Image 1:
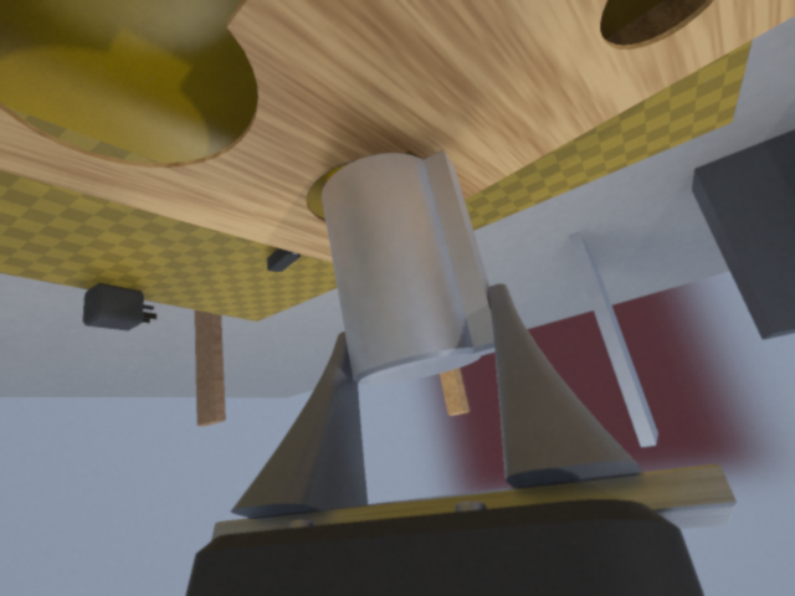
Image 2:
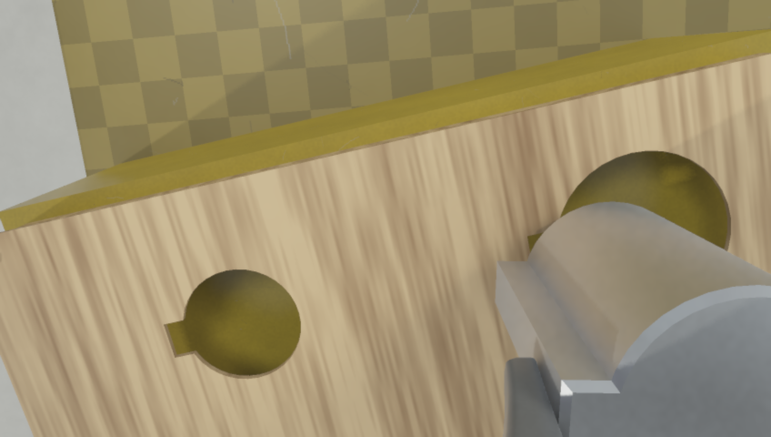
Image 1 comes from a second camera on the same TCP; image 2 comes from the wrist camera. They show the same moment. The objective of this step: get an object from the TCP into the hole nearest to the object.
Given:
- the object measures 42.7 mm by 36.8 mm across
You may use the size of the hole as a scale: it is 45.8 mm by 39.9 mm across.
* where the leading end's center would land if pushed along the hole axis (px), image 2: (596, 273)

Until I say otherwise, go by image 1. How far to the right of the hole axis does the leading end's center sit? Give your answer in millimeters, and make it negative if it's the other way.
5
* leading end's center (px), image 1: (378, 188)
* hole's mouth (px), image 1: (363, 197)
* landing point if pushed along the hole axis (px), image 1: (375, 174)

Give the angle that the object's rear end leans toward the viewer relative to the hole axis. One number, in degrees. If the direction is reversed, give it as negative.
-1

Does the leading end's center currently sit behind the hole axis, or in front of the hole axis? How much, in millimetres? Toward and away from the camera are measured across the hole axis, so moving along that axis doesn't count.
in front, 12 mm

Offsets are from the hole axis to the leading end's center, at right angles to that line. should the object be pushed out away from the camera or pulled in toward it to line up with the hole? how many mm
pushed out away from the camera, 12 mm
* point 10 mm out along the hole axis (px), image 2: (661, 250)
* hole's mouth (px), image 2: (643, 237)
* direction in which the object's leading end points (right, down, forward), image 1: [-0.20, -0.93, 0.31]
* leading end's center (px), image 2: (604, 281)
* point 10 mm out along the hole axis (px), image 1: (367, 222)
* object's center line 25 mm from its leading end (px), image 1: (394, 258)

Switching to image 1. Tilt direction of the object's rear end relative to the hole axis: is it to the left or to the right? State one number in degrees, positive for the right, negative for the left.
2

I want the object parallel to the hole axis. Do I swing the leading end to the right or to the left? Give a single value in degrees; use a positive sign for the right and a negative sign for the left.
2

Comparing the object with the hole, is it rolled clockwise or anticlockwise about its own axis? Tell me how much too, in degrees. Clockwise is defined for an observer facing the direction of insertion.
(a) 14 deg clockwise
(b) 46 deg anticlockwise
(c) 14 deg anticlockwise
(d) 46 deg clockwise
a

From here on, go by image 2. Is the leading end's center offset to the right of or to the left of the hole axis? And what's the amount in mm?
left, 10 mm

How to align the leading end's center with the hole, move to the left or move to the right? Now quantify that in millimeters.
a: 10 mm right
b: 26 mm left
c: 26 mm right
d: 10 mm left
a

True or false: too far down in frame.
True
